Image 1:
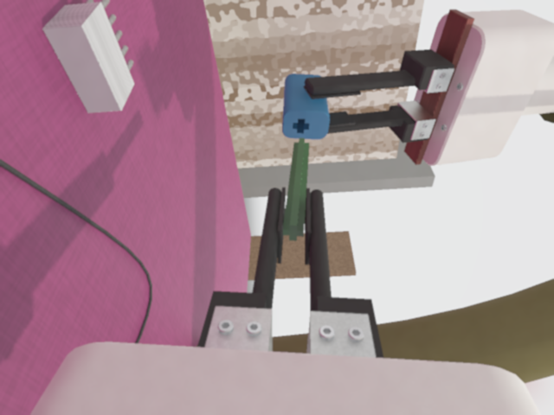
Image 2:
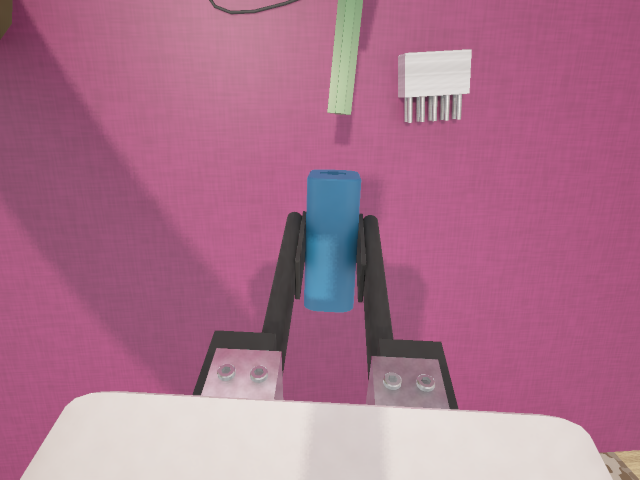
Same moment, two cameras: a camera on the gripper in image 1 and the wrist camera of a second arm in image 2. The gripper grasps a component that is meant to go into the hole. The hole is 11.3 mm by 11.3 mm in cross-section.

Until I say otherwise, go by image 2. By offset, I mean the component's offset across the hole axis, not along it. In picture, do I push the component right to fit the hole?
No

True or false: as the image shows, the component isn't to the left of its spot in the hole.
True

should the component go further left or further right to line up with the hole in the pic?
further left

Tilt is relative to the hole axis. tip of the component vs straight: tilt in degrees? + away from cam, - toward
-3.7°

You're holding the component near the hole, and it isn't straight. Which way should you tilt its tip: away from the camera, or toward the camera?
away

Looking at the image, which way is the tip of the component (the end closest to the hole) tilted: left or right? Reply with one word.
left
